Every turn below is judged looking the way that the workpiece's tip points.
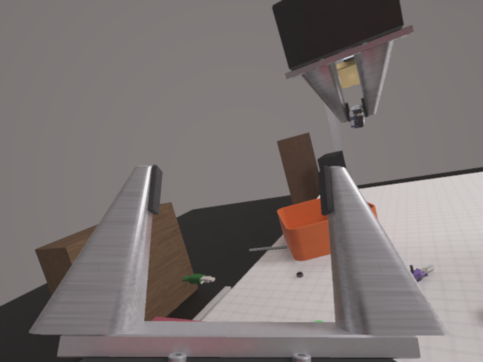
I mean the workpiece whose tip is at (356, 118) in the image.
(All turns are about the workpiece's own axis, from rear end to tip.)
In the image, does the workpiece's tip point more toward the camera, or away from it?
toward
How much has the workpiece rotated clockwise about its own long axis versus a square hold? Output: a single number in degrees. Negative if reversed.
-6
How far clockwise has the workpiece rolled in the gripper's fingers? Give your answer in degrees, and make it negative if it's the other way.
-6
